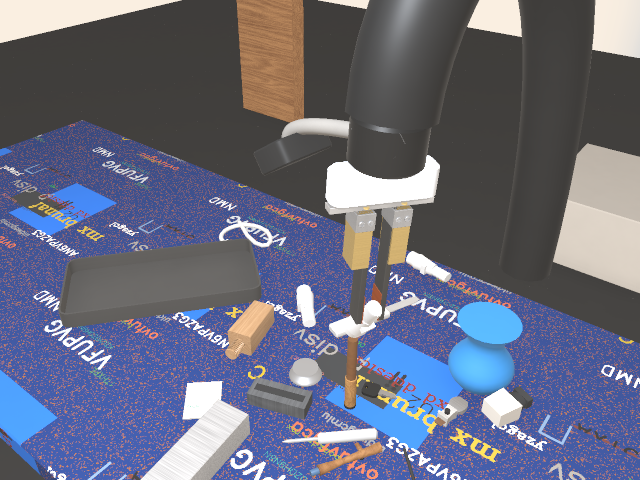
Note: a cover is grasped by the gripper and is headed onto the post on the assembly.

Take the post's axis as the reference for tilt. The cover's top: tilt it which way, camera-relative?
Away from the camera.
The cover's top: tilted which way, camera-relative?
Toward the camera.
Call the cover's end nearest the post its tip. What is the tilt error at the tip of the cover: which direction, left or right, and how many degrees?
Left, 16°
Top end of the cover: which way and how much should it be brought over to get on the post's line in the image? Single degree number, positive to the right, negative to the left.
-16°
